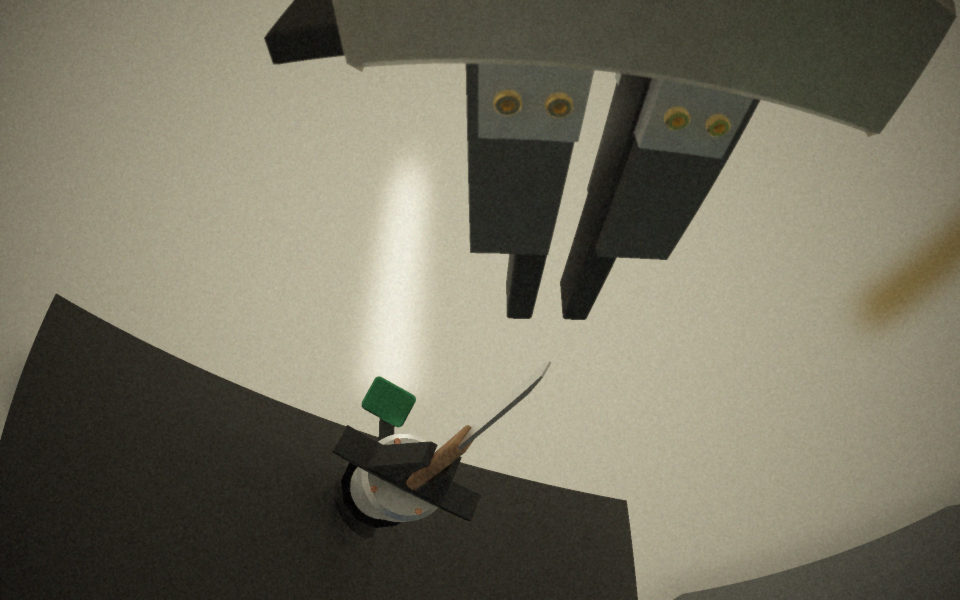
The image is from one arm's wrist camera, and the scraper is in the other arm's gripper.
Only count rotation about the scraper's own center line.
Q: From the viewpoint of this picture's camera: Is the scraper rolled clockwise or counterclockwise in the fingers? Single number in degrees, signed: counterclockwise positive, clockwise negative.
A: -15
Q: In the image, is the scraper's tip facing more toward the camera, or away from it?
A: toward
